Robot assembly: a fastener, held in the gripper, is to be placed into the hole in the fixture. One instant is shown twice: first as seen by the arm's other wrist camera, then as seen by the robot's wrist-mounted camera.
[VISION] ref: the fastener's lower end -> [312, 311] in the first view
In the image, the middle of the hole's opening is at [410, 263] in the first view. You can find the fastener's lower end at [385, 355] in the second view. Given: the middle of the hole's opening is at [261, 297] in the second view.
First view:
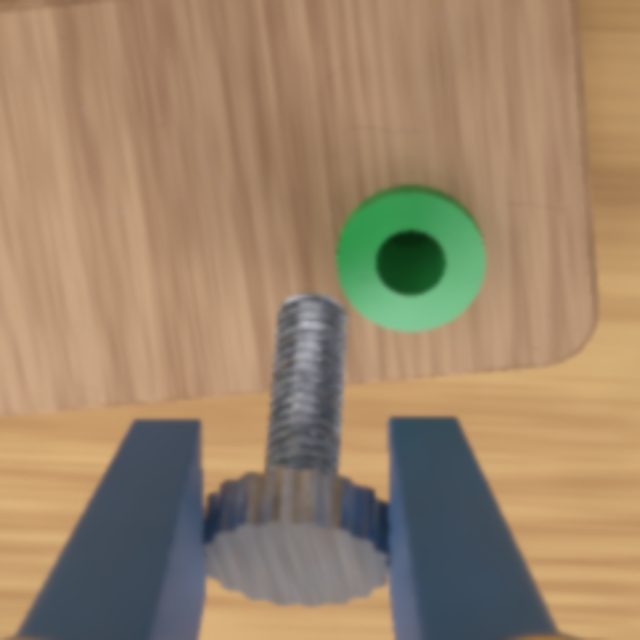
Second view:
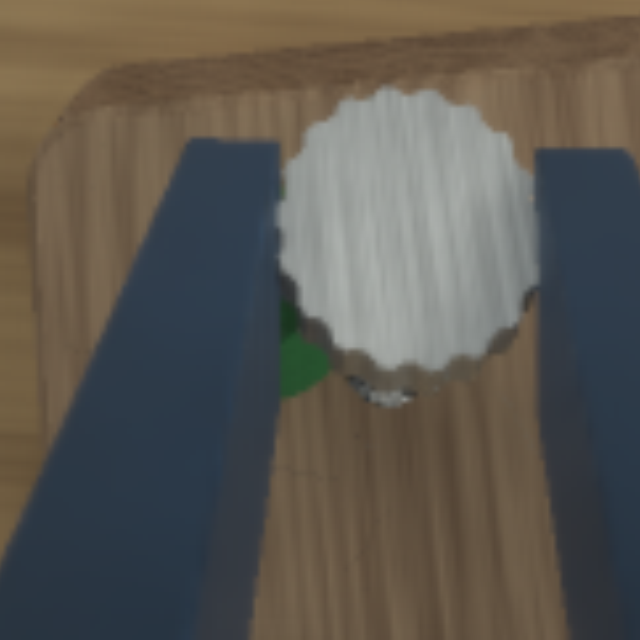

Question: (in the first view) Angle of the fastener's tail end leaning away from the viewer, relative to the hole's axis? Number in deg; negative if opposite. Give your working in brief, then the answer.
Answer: Tip at [312, 311]
20 mm back along its center line: [297, 530]
If it were straight, that would be at [302, 417]
The difference has a component of 134.6 px away from the viewer
At about 12.2 px/mm, that's 134.6 / 12.2 = 11.0 mm
Its tail end leans asin(11.0 / 20) = 33° that way, so its tip points toward the viewer
So: 33
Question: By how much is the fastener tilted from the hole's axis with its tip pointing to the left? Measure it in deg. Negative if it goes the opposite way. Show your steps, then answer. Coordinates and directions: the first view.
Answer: Tip at [312, 311]
20 mm back along its center line: [297, 530]
If it were straight, that would be at [302, 417]
The difference has a component of 5.9 px to the left
At about 13.68 px/mm, that's 5.9 / 13.68 = 0.4 mm
Its tail end leans asin(0.4 / 20) = 1° that way, so its tip points to the right
So: -1
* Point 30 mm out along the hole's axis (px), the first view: [418, 409]
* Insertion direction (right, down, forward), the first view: [0.05, -0.32, 0.94]
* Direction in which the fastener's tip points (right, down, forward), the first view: [0.07, -0.79, 0.61]
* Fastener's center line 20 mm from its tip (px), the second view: [405, 241]
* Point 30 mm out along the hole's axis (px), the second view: [236, 480]
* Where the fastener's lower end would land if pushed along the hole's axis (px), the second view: [381, 298]
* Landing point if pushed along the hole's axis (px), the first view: [317, 263]
